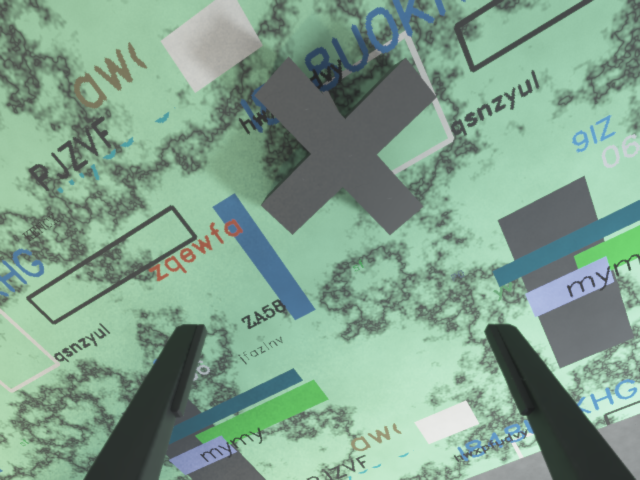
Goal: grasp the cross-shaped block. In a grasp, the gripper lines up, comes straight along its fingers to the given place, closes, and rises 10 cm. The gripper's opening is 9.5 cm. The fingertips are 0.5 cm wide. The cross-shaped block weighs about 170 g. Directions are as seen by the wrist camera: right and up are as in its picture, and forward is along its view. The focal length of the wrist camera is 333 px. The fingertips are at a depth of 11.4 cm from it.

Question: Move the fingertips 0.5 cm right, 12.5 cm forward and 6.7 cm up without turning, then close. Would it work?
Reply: No.

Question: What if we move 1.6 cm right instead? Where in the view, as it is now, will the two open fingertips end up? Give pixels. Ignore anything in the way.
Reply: [254, 327] and [533, 326]

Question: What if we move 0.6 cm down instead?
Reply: [206, 345] and [485, 345]
